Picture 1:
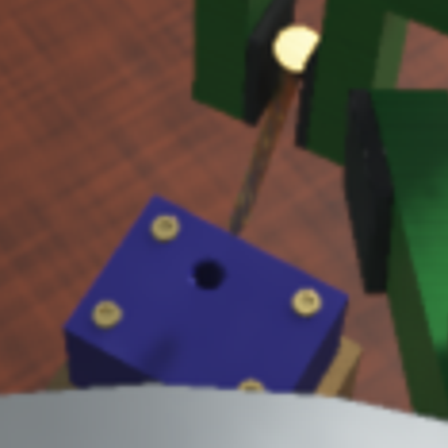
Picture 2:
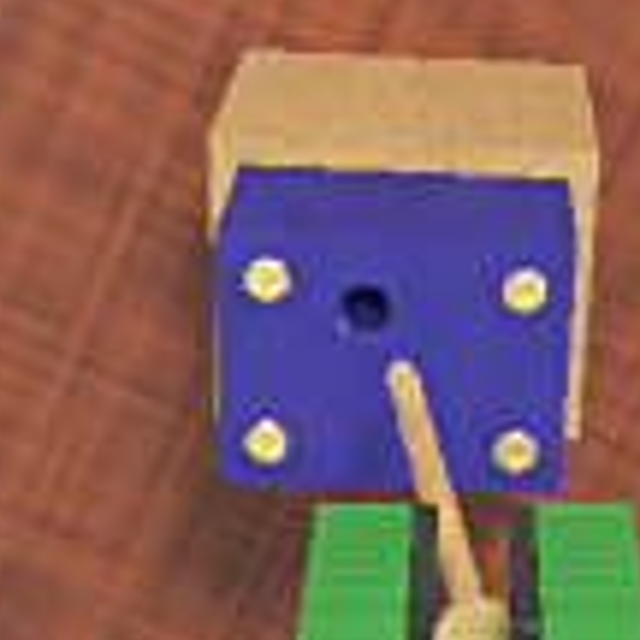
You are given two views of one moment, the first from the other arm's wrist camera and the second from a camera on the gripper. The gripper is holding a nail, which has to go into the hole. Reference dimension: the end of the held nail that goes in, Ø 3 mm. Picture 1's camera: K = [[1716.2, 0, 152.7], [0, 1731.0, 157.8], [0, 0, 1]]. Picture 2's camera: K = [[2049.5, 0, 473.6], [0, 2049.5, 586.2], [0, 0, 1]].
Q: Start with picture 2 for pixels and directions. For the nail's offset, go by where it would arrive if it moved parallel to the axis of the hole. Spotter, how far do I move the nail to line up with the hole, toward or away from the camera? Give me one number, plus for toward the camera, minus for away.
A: -1.2 mm
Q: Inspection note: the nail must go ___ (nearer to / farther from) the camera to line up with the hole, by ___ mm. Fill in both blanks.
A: Farther from, 1.2 mm
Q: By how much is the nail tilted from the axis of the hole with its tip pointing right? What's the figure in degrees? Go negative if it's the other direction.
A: -8
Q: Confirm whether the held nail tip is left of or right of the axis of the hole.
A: Right
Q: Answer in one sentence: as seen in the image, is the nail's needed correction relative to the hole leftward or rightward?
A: Its needed correction is leftward.
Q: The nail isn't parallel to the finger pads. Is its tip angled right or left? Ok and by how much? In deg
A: Left, 8°
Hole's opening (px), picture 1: (207, 274)
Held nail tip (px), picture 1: (233, 236)
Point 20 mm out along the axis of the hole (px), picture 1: (209, 217)
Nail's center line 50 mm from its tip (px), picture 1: (287, 83)
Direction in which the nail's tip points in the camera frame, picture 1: [-0.11, 0.46, 0.88]
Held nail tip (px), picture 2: (397, 361)
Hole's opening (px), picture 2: (365, 312)
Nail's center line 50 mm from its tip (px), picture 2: (460, 585)
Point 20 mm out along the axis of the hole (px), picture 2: (356, 381)
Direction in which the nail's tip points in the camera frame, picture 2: [-0.14, -0.46, 0.88]
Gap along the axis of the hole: 16.3 mm
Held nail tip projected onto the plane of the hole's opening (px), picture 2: (402, 306)
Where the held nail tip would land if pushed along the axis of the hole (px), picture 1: (230, 281)
